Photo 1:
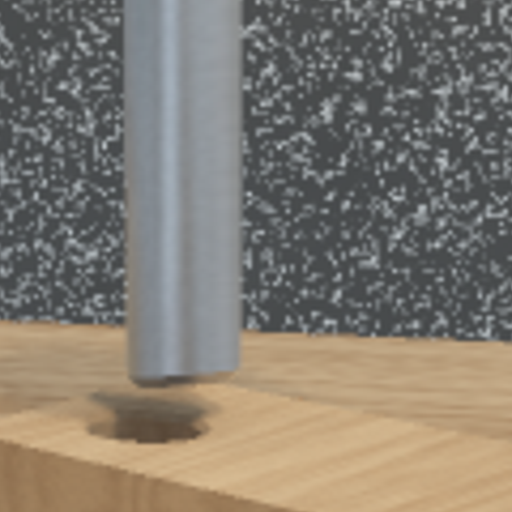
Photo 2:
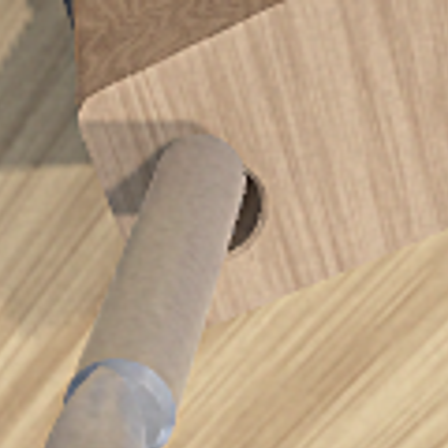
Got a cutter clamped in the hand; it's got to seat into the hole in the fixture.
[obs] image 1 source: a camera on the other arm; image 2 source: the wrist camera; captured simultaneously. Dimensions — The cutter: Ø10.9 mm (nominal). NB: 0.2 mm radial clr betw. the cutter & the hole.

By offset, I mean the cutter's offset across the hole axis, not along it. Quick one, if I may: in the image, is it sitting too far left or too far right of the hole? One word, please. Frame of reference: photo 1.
right

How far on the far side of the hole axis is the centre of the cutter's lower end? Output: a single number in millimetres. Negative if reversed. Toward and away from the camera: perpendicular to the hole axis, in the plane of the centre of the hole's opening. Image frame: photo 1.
5.1

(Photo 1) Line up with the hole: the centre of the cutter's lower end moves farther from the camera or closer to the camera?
closer

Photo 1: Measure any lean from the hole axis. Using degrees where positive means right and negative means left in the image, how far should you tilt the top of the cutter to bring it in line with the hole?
7°

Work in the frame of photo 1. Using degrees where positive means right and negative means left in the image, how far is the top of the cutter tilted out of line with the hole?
-7°

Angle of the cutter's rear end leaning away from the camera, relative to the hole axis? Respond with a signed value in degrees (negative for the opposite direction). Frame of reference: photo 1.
11

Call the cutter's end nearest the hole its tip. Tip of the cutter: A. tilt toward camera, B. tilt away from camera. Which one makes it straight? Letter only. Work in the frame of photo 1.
B
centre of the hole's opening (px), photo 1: (143, 426)
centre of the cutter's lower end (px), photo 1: (183, 383)
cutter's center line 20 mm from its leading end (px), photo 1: (182, 174)
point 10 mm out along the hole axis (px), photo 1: (154, 324)
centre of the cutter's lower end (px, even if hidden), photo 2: (201, 178)
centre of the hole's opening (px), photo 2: (216, 213)
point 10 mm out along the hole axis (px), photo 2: (223, 250)
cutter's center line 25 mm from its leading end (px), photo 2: (166, 276)
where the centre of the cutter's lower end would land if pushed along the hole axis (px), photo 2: (199, 167)
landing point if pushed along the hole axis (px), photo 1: (180, 414)
